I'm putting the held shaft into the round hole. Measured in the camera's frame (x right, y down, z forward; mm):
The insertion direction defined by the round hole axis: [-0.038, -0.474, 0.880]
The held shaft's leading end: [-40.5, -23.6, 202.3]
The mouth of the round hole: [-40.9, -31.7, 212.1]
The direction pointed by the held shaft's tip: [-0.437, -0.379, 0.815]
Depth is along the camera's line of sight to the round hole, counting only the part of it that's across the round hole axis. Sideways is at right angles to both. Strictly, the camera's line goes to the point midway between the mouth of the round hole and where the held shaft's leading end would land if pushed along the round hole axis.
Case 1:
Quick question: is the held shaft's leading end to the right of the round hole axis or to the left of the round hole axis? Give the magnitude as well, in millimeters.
right, 0.9 mm
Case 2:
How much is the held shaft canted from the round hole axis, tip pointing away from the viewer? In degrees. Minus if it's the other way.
13
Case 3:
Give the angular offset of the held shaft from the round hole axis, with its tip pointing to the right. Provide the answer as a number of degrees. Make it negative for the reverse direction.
-20
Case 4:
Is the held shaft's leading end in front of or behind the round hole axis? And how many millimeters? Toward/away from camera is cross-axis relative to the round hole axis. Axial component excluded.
behind, 2.3 mm
